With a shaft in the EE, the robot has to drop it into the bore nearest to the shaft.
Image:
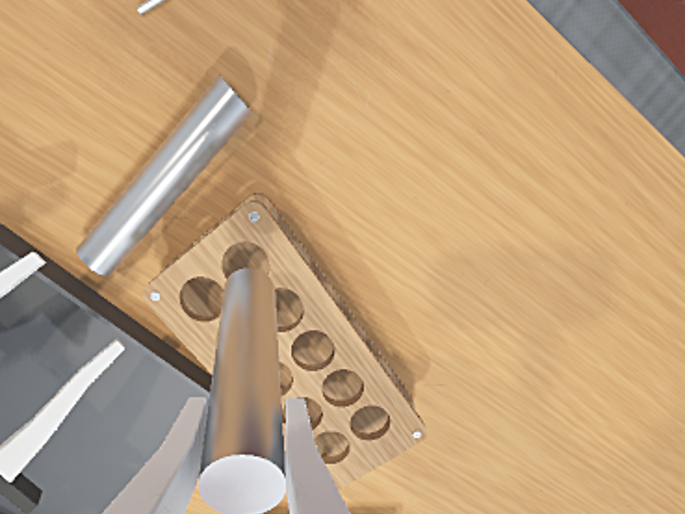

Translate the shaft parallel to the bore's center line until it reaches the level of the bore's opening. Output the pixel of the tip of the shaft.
[255, 269]
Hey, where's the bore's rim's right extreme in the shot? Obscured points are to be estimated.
[269, 266]
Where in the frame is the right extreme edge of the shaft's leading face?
[275, 291]
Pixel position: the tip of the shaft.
[249, 292]
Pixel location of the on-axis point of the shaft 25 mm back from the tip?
[248, 326]
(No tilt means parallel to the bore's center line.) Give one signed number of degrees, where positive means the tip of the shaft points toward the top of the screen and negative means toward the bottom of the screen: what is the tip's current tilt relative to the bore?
9
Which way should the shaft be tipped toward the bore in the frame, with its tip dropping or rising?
dropping
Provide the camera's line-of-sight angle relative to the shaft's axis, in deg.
25°
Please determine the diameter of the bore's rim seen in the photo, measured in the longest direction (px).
49 px
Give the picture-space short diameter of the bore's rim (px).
47 px
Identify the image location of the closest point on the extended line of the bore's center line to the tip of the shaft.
[238, 288]
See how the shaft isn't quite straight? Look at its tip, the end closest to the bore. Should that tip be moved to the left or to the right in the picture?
Right
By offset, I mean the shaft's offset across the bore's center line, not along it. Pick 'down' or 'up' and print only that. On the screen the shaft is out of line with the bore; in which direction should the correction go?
up
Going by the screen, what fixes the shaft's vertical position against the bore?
Bring it higher
